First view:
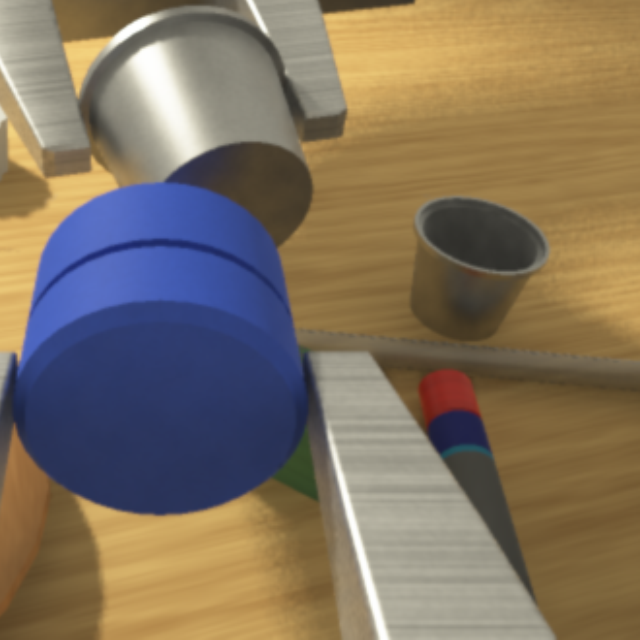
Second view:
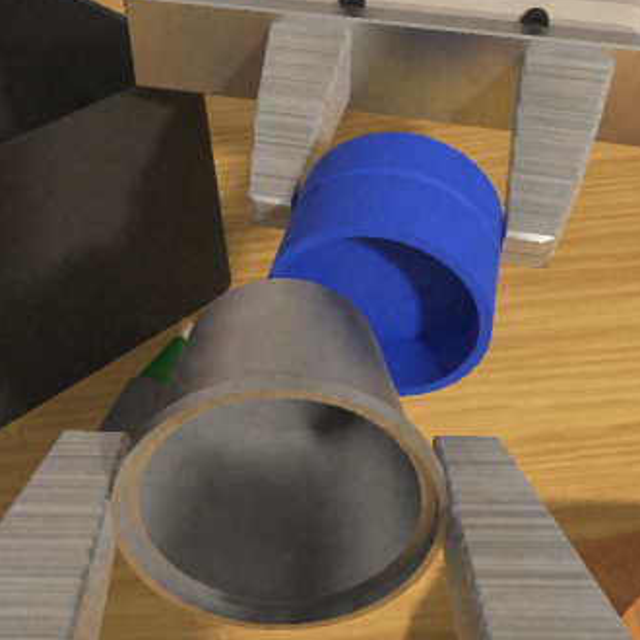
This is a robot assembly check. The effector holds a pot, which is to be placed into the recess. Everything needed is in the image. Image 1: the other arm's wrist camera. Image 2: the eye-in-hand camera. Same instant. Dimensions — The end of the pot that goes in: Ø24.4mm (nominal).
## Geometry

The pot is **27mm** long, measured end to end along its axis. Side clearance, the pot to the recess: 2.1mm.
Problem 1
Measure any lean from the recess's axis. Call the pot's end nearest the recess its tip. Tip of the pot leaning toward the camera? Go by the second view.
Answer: No
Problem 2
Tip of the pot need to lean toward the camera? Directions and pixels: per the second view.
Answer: Yes
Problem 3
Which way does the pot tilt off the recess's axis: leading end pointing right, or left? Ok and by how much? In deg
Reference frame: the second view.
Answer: left, 11.6°
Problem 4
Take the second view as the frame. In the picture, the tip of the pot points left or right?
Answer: left
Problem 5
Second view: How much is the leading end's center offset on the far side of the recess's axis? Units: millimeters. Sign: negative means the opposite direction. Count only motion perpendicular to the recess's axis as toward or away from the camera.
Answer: -1.5
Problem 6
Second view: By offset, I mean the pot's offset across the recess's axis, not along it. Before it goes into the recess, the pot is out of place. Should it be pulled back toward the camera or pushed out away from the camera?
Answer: Pushed out
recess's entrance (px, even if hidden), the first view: (160, 288)
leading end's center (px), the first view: (230, 210)
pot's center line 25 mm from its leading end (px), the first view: (185, 107)
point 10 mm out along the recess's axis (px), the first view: (160, 243)
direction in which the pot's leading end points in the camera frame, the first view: [0.23, 0.66, -0.72]
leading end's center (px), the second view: (281, 359)
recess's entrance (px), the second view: (374, 318)
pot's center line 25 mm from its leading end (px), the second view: (279, 507)
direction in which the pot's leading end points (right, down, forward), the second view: [0.00, -0.53, 0.85]
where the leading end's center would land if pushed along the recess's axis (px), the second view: (305, 289)
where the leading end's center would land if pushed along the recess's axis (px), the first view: (237, 267)
